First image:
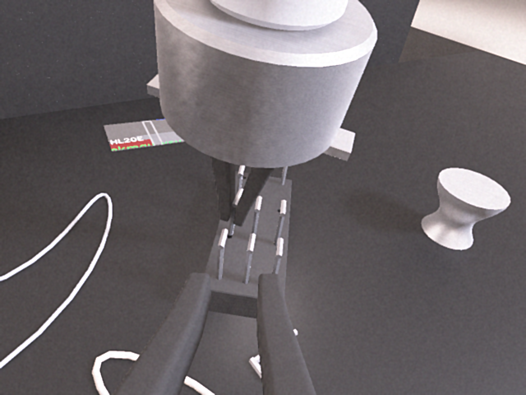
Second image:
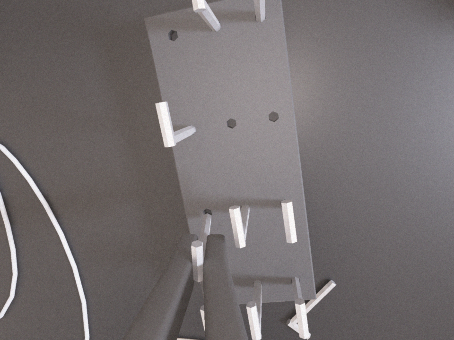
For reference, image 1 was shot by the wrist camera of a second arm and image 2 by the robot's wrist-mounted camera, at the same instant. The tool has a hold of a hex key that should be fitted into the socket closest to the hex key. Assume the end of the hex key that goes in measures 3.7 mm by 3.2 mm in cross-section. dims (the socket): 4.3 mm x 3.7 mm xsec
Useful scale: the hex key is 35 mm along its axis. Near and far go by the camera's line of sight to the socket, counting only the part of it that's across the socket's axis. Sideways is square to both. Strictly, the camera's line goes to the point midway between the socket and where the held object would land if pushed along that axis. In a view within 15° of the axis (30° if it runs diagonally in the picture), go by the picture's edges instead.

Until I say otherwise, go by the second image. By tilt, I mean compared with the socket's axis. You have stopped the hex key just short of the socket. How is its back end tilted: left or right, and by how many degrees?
Right, 9.3°
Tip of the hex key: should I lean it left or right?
Right.
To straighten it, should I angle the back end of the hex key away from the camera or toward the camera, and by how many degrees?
Toward the camera, 6.6 degrees
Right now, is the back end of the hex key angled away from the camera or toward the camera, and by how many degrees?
Away from the camera, 6.6 degrees
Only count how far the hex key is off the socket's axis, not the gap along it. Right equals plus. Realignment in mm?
-1 mm
